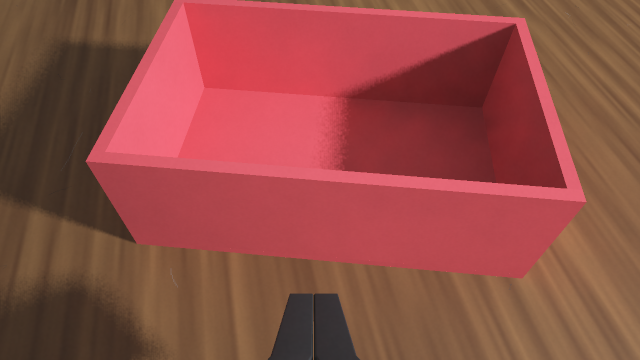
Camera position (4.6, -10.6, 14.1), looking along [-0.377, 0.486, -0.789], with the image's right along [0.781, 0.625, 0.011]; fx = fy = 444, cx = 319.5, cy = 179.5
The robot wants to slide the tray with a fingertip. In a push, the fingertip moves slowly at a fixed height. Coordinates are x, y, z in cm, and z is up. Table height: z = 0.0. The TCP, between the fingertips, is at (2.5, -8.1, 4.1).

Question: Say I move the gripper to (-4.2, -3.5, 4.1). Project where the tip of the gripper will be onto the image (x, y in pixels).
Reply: (242, 102)

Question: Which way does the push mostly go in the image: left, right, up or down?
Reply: up

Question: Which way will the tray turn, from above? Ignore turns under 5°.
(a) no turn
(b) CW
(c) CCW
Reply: b
